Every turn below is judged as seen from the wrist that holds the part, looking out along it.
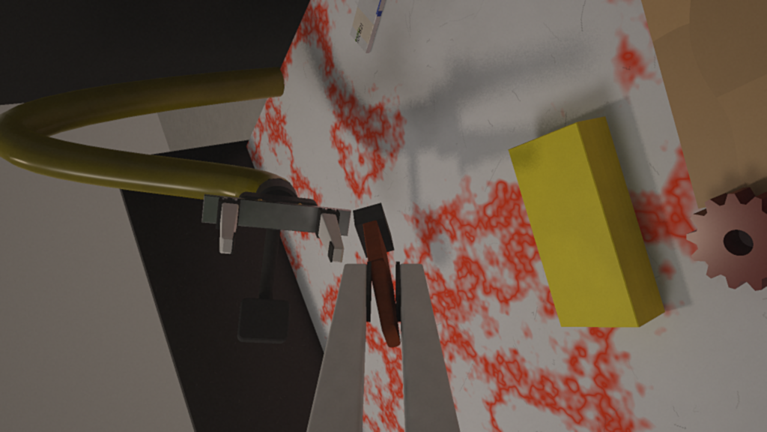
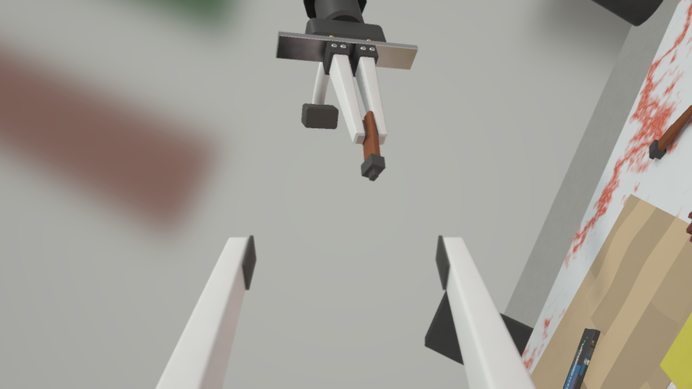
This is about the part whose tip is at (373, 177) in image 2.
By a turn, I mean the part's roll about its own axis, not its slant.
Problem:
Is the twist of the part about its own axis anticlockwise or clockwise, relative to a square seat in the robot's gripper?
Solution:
Anticlockwise
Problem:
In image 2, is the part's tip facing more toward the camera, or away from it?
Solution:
Toward
